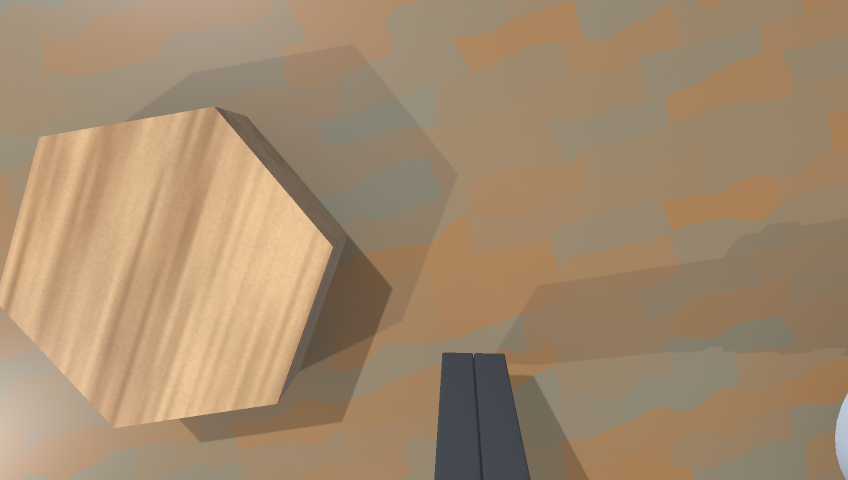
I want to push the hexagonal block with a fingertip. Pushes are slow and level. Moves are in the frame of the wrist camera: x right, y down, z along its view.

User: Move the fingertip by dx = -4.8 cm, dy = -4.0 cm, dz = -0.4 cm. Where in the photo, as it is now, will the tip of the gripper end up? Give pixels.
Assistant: (271, 217)

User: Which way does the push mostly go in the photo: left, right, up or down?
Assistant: left

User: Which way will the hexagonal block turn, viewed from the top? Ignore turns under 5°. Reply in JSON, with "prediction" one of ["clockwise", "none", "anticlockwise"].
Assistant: {"prediction": "anticlockwise"}

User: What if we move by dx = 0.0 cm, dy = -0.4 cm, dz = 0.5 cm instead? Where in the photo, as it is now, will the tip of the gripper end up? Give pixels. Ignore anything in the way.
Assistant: (469, 356)

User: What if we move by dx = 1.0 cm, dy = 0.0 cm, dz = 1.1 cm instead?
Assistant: (504, 366)
